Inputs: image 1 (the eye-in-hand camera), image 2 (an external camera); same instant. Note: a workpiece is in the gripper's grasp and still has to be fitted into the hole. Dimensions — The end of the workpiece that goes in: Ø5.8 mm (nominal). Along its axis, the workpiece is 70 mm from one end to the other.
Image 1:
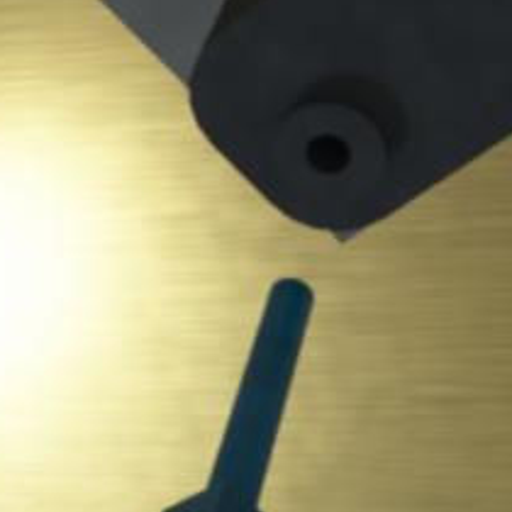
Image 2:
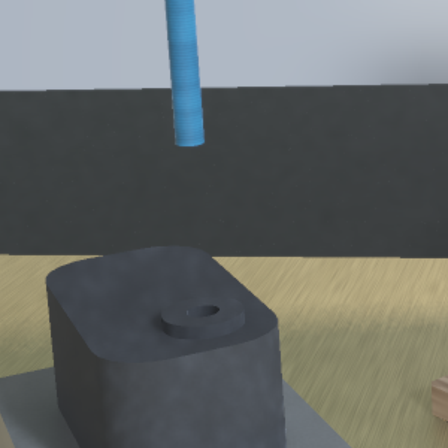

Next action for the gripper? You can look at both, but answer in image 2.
It's lined up and straight, so guide it straight in.
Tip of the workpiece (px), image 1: (291, 296)
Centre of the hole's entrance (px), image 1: (328, 154)
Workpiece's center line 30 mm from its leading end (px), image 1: (242, 462)
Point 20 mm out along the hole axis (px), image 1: (308, 228)
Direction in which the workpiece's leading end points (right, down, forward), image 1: [0.25, -0.55, 0.80]
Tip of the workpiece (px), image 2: (189, 142)
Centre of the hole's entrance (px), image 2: (202, 311)
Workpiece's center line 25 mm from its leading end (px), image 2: (180, 20)
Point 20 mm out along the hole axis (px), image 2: (195, 217)
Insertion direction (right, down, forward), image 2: [0.05, 0.98, 0.18]
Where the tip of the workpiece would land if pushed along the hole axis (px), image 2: (203, 310)
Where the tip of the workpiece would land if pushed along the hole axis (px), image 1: (329, 154)
